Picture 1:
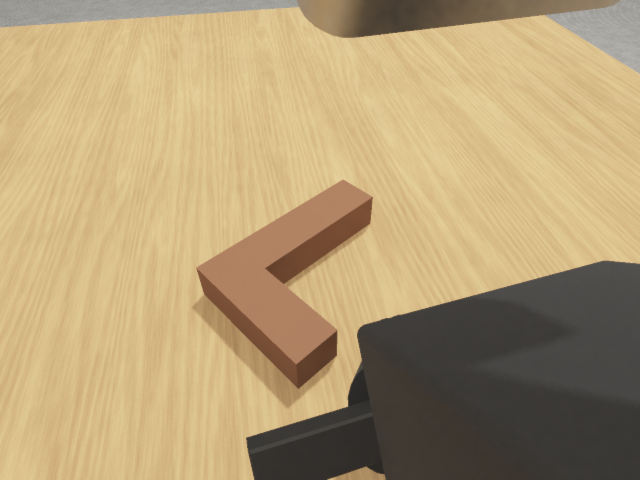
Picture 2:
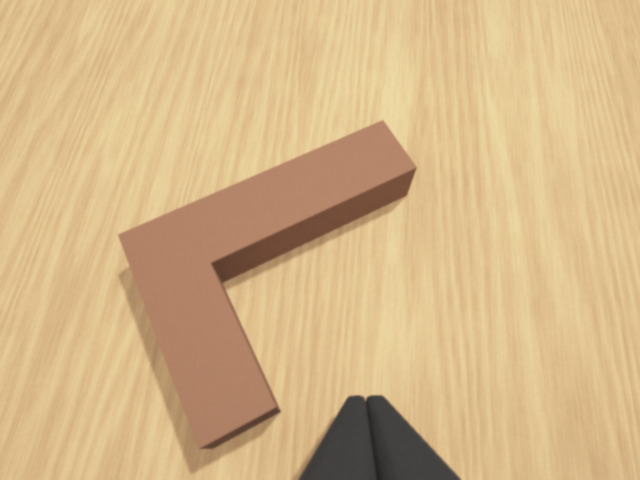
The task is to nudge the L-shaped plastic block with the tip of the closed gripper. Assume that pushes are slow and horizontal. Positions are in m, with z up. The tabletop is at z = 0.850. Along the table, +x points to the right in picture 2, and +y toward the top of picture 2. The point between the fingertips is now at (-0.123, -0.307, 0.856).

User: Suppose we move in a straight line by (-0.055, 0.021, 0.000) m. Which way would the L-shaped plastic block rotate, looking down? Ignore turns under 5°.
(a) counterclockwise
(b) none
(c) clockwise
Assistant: c
